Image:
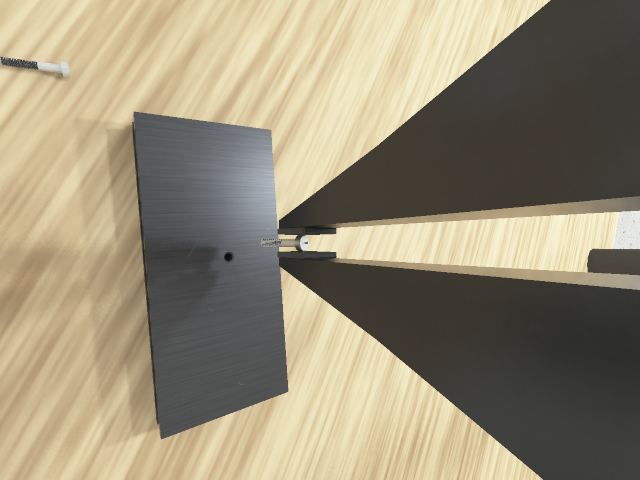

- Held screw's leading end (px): [263, 242]
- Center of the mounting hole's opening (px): [229, 257]
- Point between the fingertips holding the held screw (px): [293, 243]
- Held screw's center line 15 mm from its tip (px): [295, 243]
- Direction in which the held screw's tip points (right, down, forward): [-0.82, -0.01, 0.57]
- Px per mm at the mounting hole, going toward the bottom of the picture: 2.3
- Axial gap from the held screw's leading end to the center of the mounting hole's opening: 25.5 mm
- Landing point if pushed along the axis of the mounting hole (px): [239, 242]
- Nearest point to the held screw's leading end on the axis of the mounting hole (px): [251, 259]

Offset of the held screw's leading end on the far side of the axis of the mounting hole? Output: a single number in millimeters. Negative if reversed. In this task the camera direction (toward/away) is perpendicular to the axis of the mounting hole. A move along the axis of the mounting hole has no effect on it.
4.3

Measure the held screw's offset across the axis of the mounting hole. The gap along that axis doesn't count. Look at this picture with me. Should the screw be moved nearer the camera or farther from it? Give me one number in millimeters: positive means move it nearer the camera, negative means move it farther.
+4.3 mm

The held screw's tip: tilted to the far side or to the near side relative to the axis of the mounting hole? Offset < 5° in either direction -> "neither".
Near side
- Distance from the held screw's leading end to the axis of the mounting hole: 7.8 mm
